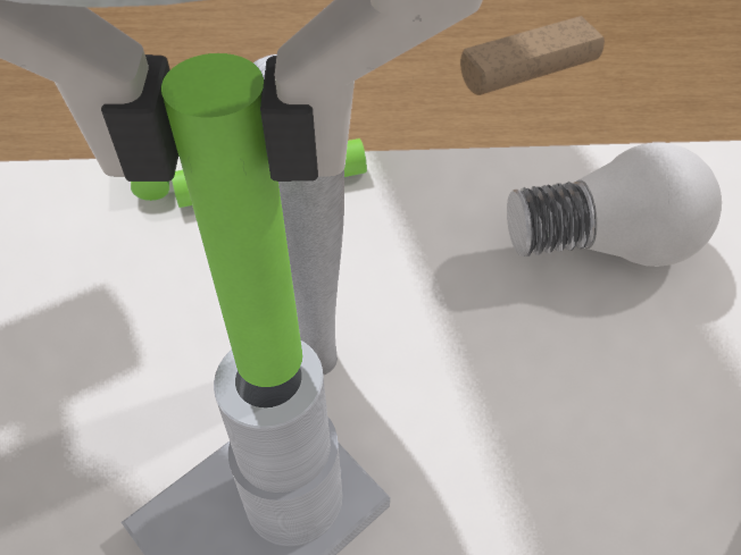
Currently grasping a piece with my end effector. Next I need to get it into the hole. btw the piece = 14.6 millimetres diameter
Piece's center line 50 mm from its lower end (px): (238, 206)
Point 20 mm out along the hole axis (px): (258, 329)
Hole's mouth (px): (268, 378)
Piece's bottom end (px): (269, 357)
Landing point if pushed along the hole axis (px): (272, 373)
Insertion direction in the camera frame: [-0.05, 0.63, 0.77]
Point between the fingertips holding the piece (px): (226, 153)
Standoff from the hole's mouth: 6.7 mm
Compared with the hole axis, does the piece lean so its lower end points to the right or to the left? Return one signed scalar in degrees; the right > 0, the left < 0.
0.0
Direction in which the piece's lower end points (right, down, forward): [-0.05, 0.63, 0.77]
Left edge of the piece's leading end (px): (236, 365)
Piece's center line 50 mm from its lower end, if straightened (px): (238, 206)
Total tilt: 0.0°
